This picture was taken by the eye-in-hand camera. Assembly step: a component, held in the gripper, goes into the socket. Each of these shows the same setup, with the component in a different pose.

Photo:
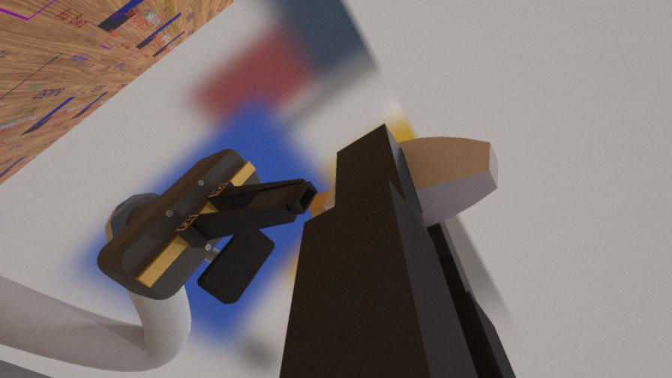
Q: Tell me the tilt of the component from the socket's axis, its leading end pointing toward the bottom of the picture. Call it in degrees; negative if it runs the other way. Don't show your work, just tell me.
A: 3.4
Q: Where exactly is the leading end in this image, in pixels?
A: (314, 204)
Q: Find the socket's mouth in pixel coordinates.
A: (306, 197)
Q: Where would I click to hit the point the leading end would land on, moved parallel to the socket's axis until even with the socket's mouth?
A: (300, 206)

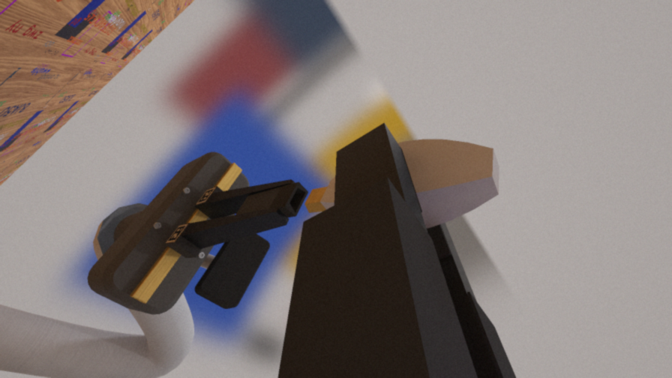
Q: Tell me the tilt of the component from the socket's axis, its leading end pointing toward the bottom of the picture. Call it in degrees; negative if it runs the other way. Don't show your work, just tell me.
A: -2.5
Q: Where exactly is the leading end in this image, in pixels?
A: (310, 199)
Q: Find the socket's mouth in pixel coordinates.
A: (297, 198)
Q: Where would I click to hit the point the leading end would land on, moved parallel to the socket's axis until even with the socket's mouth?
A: (295, 203)

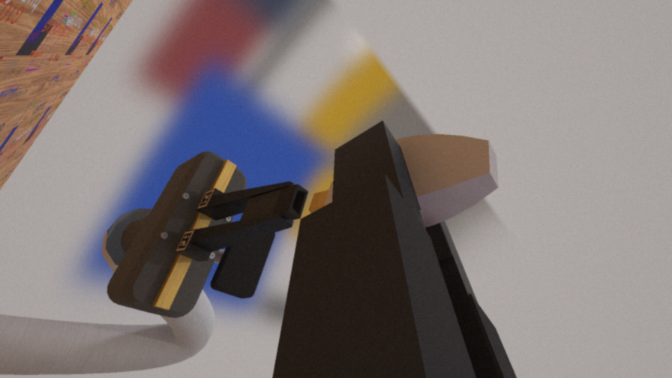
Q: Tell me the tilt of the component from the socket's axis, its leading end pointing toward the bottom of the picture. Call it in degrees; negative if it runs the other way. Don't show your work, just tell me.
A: 0.0
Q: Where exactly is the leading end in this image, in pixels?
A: (314, 204)
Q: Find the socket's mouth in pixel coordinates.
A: (298, 201)
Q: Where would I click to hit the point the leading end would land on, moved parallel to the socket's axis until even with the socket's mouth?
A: (297, 208)

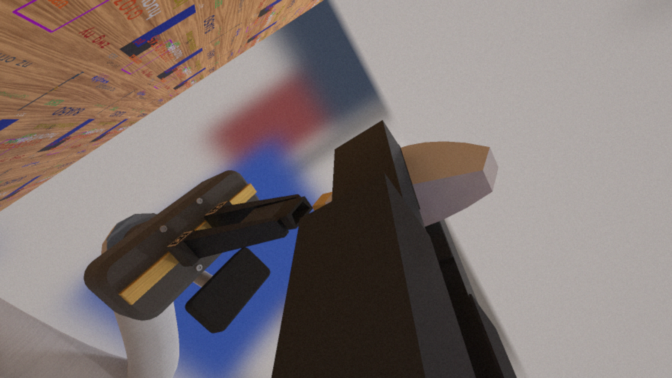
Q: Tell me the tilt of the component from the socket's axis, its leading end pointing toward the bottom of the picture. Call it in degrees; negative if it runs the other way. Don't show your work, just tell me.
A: -0.7
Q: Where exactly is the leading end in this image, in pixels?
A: (319, 203)
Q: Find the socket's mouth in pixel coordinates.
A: (300, 212)
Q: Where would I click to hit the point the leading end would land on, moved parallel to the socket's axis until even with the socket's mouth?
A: (306, 206)

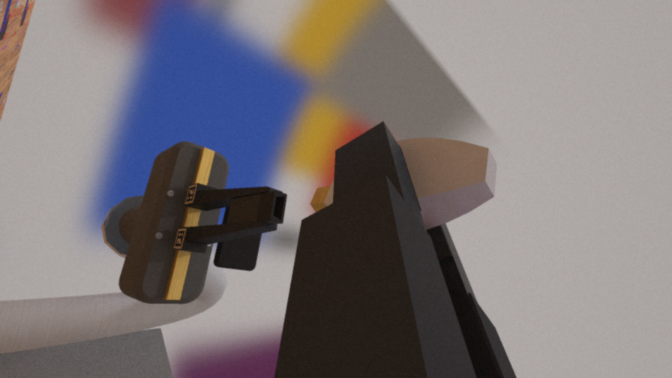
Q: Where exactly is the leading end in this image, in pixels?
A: (316, 198)
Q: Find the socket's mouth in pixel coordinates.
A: (279, 207)
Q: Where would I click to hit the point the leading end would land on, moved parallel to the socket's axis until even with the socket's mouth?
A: (284, 203)

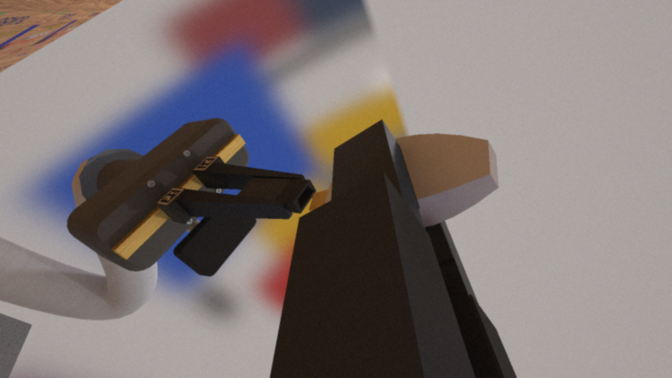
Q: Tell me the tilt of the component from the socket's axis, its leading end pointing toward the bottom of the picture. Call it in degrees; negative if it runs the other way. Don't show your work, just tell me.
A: 13.1
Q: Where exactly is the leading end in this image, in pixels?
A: (314, 204)
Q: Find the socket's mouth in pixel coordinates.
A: (305, 196)
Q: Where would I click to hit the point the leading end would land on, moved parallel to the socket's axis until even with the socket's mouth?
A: (301, 202)
